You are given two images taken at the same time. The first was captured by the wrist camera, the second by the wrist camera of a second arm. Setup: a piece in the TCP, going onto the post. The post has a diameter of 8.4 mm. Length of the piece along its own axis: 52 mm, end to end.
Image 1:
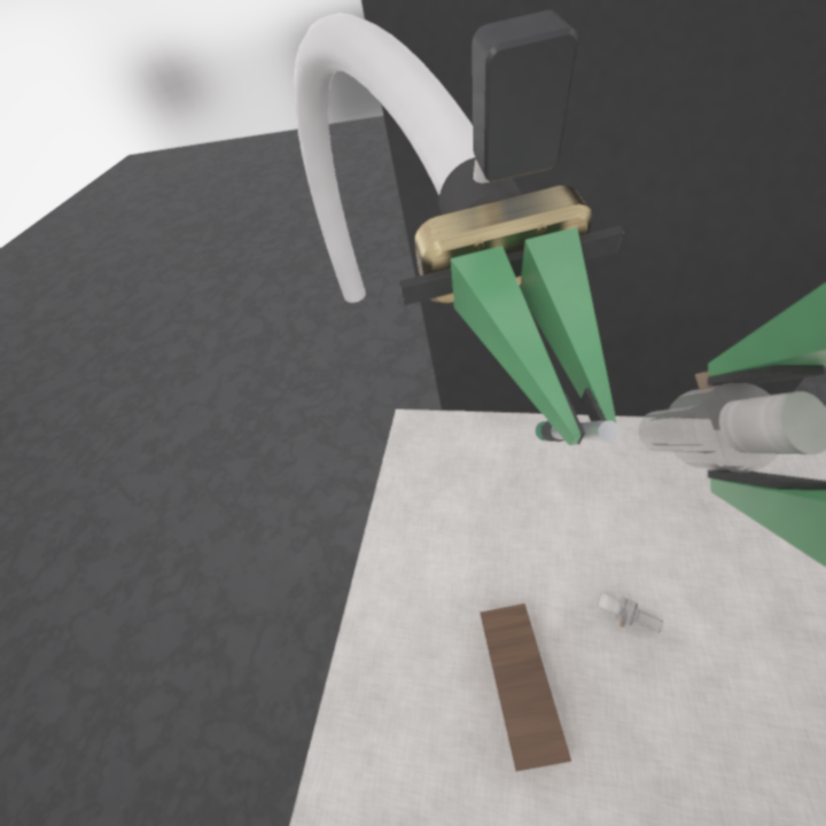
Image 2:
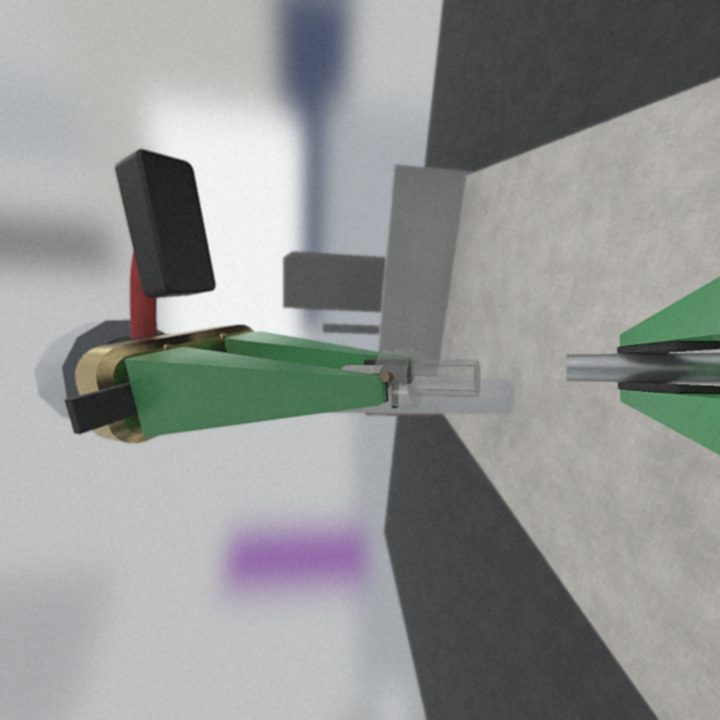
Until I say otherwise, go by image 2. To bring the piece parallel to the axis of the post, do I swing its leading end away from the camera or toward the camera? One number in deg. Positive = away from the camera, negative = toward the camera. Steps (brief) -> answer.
Leading end at x=478, y=378
30 mm back along its center line: x=397, y=377
If it were straight, that would be at x=398, y=376
The difference has a component of 1.2 px toward the camera
At about 1.05 px/mm, that's 1.2 / 1.05 = 1.1 mm
Its tail end leans asin(1.1 / 30) = 2° that way, so its leading end points away from the camera
=> -2
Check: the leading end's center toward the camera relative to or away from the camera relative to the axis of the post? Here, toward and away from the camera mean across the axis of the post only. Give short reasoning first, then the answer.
Image 2: leading end at x=478, y=378, post at x=566, y=367
Image 1: leading end at x=658, y=431, post at x=609, y=431
Let g be the gap along the axis, d the offset away from image 2's camera, and s the offset downward in image 2
s ≈ 3.7 mm
In image 2 it looks 26.7 mm out along the axis: 1.0 g = 26.7
In image 1 it looks -0.1 mm across the axis (down is positive): 0.97 d - 0.25 s = -0.1
Solving: g = 26.7 mm, d = 0.9 mm
=> away
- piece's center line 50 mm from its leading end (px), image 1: x=797, y=423
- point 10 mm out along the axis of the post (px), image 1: x=621, y=431
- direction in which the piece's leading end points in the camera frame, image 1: [0.02, 0.08, 1.00]
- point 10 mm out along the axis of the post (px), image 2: x=530, y=367
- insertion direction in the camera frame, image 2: [0.87, -0.01, -0.50]
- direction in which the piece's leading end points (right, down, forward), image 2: [0.89, -0.02, -0.46]
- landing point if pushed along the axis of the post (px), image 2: x=566, y=379
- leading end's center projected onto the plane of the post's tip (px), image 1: x=619, y=431
